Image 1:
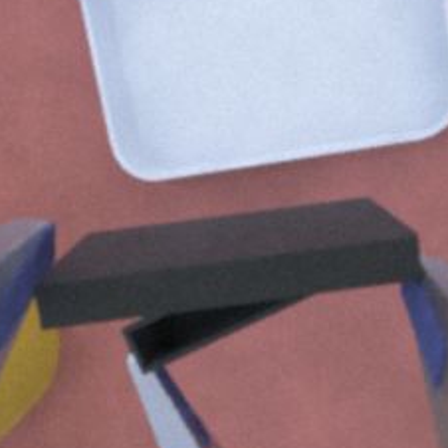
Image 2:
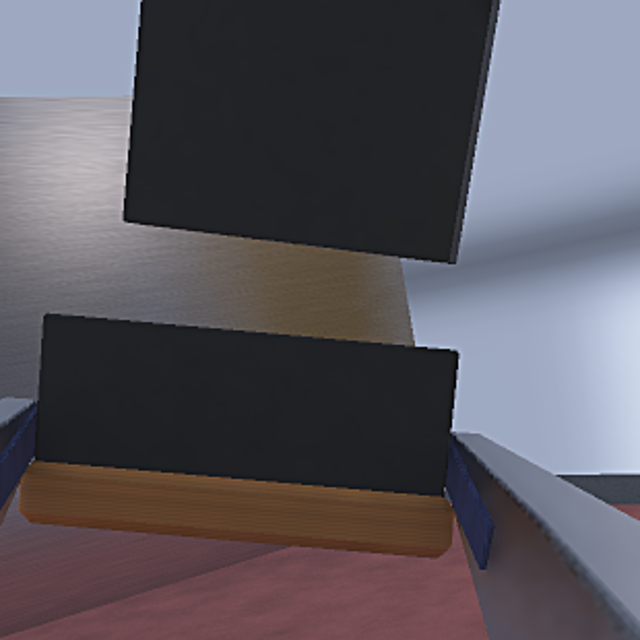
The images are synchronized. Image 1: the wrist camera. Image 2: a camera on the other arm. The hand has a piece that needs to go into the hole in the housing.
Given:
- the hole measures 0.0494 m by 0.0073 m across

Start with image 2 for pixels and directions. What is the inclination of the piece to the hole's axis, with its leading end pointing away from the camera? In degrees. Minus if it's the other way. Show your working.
Leading end at (283, 242)
30 mm back along its center line: (312, 11)
If it were straight, that would be at (303, 22)
The difference has a component of 14.5 px towards the camera
At about 3.1 px/mm, that's 14.5 / 3.1 = 4.7 mm
Its back end leans asin(4.7 / 30) = 9° that way, so its leading end points away from the camera
So: 9

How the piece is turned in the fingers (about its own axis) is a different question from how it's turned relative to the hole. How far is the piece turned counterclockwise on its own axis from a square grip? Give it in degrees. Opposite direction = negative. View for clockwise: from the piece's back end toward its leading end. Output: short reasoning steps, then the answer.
Across its leading end, its midline runs from (132, 223) to (452, 263)
Square in the fingers, that would run from (152, 226) to (441, 261)
So it's rolled about 13° counterclockwise
So: 13

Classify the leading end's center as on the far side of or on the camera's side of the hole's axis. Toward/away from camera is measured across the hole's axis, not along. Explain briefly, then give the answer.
Leading end at (283, 242), hole at (253, 334)
Gap along the axis ≈ 14.1 mm
Pushed straight in, it lands at (275, 343)
Its miss has a component of 6.6 px away from the camera
Scale that way ≈ 0.55 px/mm
Offset = 6.6 / 0.55 = 12.0 mm
So: Far side

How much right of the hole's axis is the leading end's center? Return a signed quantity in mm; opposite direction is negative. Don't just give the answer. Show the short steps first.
Leading end at (283, 242), hole at (253, 334)
Gap along the axis ≈ 14.1 mm
Pushed straight in, it lands at (275, 343)
Its miss has a component of 22.6 px right
Scale that way ≈ 7.37 px/mm
Offset = 22.6 / 7.37 = 3.1 mm
So: 3.1

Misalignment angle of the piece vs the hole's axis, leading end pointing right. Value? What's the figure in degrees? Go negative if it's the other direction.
-2

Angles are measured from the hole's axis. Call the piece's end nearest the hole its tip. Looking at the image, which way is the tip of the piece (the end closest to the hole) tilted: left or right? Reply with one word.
left

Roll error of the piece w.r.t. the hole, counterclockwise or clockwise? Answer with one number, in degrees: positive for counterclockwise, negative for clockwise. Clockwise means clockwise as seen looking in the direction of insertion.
-19
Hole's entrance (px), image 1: (253, 294)
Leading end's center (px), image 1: (231, 231)
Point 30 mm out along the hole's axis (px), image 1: (237, 312)
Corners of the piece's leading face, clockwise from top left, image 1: (87, 232), (368, 196), (371, 230), (94, 266)
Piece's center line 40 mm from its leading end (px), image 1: (229, 276)
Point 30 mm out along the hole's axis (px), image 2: (273, 95)
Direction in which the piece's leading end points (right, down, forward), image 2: [-0.13, 0.96, 0.24]
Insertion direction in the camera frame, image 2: [-0.09, 0.99, 0.09]
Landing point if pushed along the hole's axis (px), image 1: (239, 230)

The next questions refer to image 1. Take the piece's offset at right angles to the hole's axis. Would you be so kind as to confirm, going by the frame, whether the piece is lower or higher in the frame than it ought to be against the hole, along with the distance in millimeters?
Higher, 12.1 mm
